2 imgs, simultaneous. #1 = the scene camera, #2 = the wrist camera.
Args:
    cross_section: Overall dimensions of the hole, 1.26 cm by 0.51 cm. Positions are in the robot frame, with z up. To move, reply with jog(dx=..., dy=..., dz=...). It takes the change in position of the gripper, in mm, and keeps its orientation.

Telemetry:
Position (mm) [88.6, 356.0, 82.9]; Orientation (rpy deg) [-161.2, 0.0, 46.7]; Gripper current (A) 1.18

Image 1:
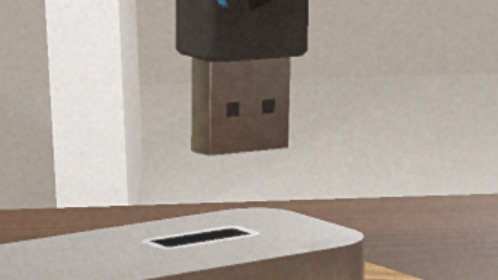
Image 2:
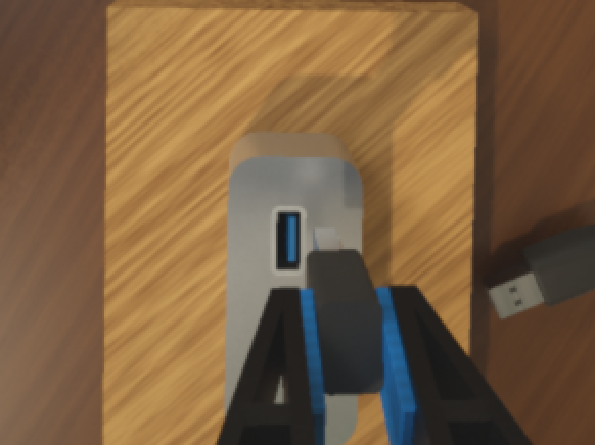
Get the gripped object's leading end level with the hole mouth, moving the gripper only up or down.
jog(dx=0.0, dy=0.0, dz=-11.9)
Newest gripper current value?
1.18 A
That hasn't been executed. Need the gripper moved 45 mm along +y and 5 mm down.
jog(dx=0.0, dy=45.0, dz=-5.0)
